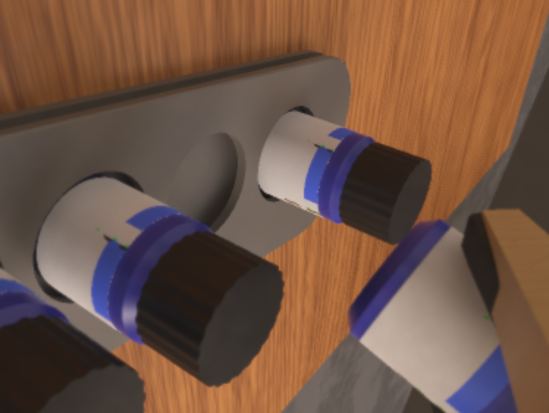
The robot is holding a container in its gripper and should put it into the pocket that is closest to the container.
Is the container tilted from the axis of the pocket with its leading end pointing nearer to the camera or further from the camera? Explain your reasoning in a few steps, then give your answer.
If it were straight, the container would be seen about 74° from end-on
It's seen about 87° from end-on
Its tail end leans 87 - 74 = 13° further from the camera, so its leading end points nearer to the camera
Answer: Nearer

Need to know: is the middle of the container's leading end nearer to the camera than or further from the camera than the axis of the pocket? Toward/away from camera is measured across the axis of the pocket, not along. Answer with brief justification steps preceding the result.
Leading end at (383, 267), pocket at (208, 189)
Gap along the axis ≈ 44.9 mm
Pushed straight in, it lands at (162, 165)
Its miss has a component of 51.8 px nearer to the camera
Scale that way ≈ 3.14 px/mm
Offset = 51.8 / 3.14 = 16.5 mm
Answer: Nearer

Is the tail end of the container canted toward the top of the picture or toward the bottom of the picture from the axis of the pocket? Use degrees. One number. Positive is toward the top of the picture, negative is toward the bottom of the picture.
-13

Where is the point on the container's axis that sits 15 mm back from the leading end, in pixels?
(470, 335)

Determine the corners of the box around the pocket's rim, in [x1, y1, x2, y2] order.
[167, 132, 245, 243]

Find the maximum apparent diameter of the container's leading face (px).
116

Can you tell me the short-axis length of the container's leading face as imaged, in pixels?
7

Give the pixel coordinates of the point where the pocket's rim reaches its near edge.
(175, 174)

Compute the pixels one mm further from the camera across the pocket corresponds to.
2.8

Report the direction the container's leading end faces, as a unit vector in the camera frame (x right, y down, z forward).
[-0.75, -0.61, 0.26]

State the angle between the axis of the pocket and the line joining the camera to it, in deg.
55

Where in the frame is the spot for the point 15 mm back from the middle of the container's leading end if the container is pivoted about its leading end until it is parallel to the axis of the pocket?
(484, 314)

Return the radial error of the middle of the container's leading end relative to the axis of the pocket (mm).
16.5
